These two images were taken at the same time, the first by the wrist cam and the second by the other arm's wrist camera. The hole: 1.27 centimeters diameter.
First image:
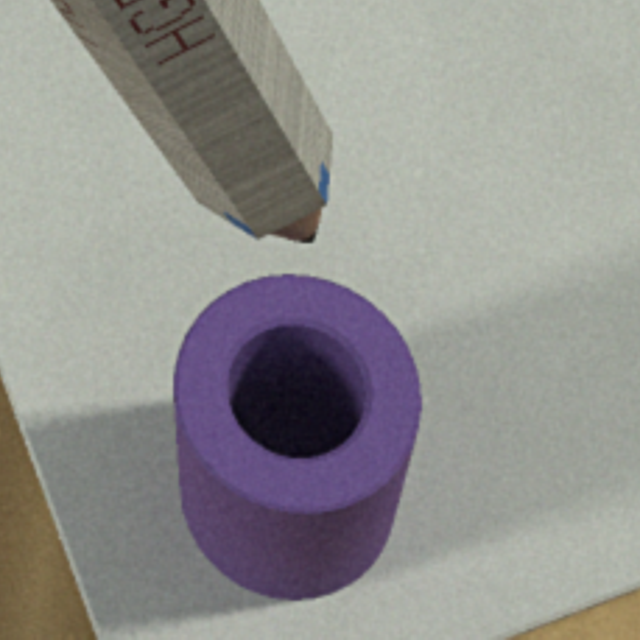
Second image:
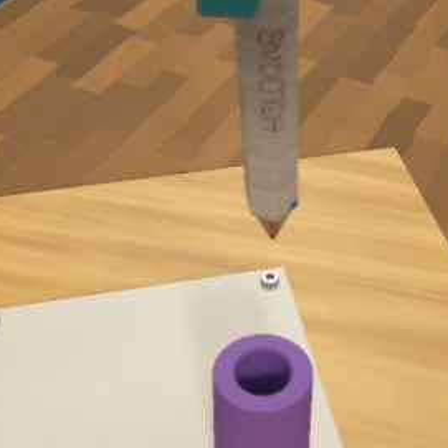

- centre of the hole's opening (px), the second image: [262, 371]
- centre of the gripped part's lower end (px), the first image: [308, 237]
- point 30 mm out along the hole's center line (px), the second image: [264, 272]
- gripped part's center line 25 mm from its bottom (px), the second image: [270, 161]
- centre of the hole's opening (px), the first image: [296, 388]
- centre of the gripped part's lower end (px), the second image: [272, 237]
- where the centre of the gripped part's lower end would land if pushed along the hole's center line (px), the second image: [270, 373]

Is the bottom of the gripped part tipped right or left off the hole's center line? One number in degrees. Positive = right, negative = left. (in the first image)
15.1
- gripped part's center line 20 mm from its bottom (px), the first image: [239, 127]
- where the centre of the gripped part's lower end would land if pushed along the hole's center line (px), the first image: [293, 406]

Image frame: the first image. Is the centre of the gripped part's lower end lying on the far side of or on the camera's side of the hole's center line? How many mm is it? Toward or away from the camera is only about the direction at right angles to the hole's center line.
1.7 mm to the camera's side

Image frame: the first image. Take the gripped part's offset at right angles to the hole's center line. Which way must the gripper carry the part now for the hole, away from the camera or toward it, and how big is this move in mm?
Away from the camera, 1.7 mm.
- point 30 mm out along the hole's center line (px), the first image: [307, 266]
